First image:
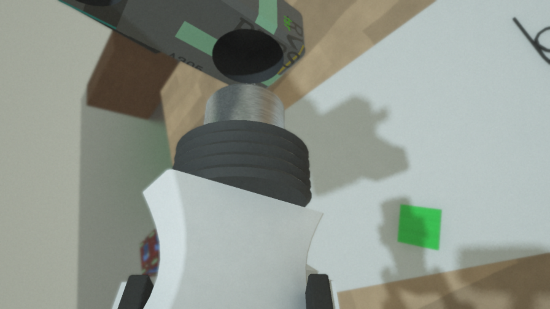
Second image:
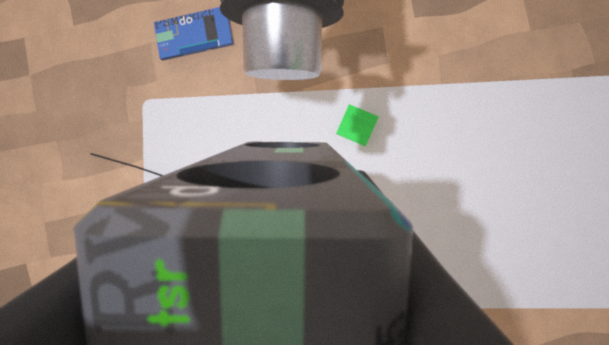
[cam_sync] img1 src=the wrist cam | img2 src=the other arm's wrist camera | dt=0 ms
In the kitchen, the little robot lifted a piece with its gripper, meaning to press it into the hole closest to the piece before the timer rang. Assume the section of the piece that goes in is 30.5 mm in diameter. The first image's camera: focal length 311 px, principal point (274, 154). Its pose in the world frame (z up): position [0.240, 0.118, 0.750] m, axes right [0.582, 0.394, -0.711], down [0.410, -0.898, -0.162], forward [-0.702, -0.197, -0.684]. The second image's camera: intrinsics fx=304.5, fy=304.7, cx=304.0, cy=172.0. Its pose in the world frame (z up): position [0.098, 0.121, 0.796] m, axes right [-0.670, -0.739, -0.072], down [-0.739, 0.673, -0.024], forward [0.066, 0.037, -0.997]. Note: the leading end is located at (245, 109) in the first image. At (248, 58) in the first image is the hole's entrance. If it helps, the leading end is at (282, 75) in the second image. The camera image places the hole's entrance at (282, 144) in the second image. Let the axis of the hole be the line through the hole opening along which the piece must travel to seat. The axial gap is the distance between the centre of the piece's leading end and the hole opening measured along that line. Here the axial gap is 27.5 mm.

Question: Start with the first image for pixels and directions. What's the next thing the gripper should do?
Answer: It's lined up and straight, so slide it straight in.
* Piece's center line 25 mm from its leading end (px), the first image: (243, 165)
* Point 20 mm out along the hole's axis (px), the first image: (246, 94)
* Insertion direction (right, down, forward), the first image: [-0.01, -0.87, 0.50]
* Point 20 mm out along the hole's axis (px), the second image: (282, 94)
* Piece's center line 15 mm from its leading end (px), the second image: (282, 34)
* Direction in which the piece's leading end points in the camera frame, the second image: [-0.01, 0.99, 0.17]
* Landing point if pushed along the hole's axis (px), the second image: (282, 144)
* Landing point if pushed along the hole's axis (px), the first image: (248, 58)
